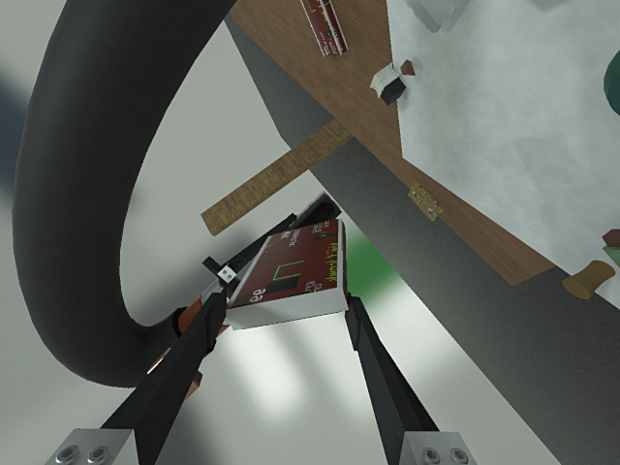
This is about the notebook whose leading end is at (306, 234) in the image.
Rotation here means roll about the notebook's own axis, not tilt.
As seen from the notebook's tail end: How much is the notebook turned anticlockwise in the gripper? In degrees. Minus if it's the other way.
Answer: 20.0

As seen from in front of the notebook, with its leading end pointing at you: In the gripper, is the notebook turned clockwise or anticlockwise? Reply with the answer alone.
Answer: Clockwise
